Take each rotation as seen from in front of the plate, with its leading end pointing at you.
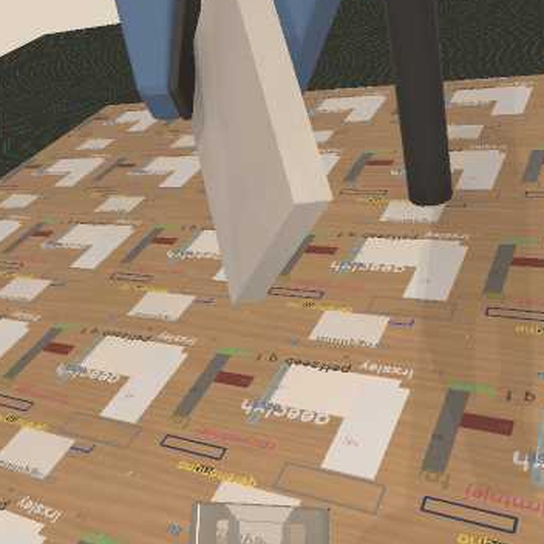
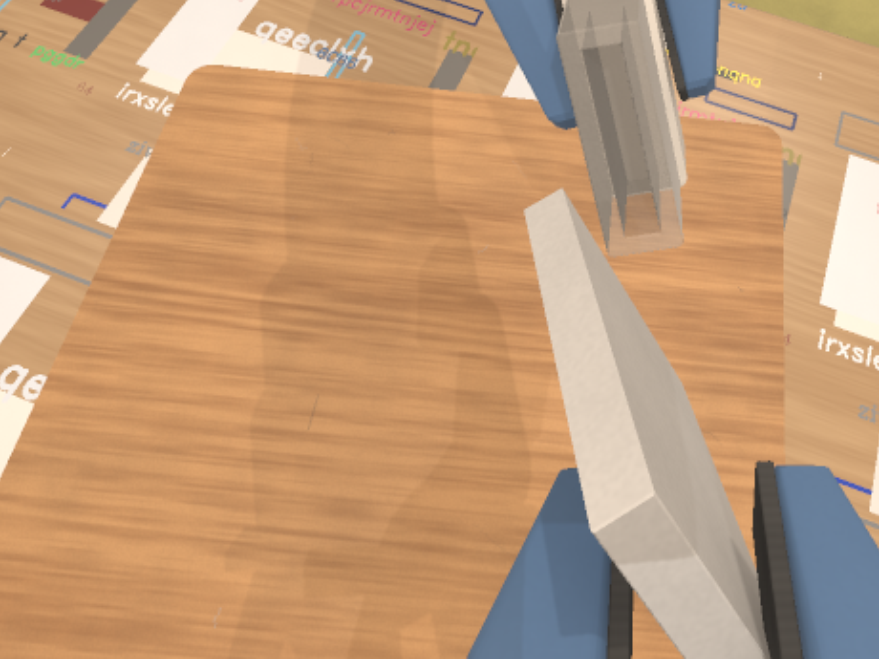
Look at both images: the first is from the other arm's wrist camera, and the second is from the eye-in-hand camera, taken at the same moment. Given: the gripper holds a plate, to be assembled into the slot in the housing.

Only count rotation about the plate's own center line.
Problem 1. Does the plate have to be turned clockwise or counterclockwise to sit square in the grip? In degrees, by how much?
Counterclockwise, 26°
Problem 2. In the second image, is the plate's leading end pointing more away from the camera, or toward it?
Away
